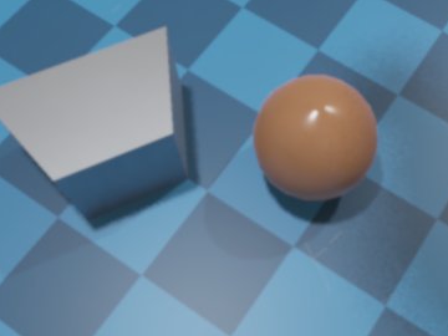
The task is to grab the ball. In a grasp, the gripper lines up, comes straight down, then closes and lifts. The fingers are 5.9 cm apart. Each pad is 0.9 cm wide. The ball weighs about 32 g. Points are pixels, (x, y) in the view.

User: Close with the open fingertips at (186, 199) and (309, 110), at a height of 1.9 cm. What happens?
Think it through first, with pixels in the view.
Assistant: Way in: a finger hits the ball at (321, 83).
Answer: A finger hits the ball on the way in.
